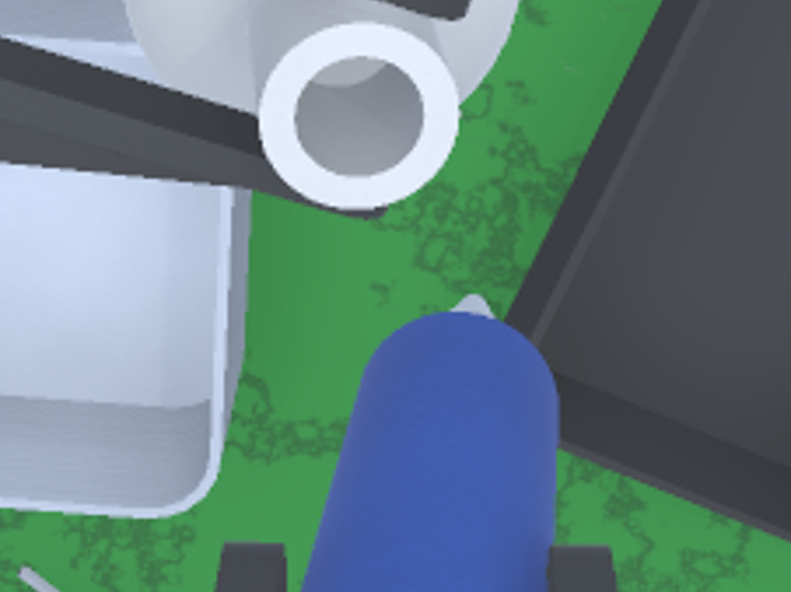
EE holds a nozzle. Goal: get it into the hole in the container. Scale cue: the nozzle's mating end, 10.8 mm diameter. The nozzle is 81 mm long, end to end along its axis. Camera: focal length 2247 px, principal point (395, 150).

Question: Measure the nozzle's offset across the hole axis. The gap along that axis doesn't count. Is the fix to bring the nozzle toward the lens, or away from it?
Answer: Toward the lens, 9 mm.
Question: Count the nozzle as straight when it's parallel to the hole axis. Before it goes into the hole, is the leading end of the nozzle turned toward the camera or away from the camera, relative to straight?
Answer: away
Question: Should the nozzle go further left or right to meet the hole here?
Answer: left
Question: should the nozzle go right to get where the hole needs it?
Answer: no
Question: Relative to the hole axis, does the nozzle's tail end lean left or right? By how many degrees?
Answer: Left, 8°
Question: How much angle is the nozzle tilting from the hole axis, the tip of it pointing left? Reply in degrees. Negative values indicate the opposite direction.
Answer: -8
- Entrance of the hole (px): (359, 117)
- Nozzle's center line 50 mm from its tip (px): (433, 560)
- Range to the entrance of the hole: 20.4 cm
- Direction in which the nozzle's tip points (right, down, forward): [0.08, -0.24, 0.97]
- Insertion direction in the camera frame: [-0.11, -0.40, 0.91]
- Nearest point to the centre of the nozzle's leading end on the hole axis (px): (385, 227)
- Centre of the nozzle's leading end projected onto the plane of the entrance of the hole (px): (439, 190)
